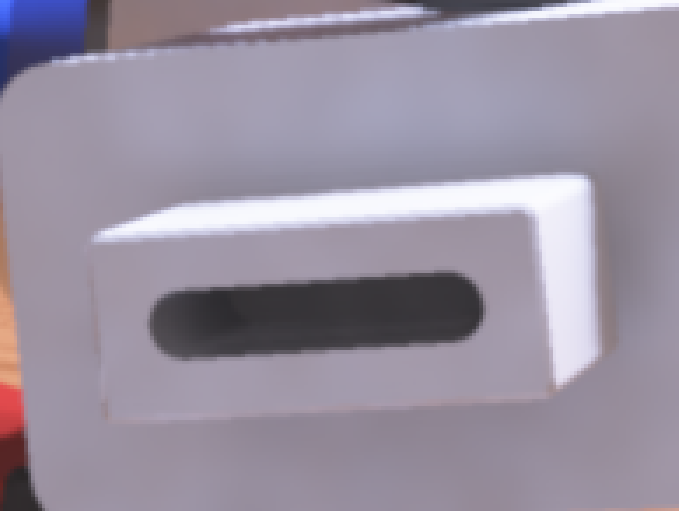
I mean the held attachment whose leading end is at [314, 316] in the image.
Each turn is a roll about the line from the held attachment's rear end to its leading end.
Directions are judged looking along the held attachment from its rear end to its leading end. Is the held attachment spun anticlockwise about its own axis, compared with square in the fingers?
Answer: no
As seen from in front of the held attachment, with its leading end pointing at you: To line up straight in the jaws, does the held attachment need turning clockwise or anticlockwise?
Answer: clockwise
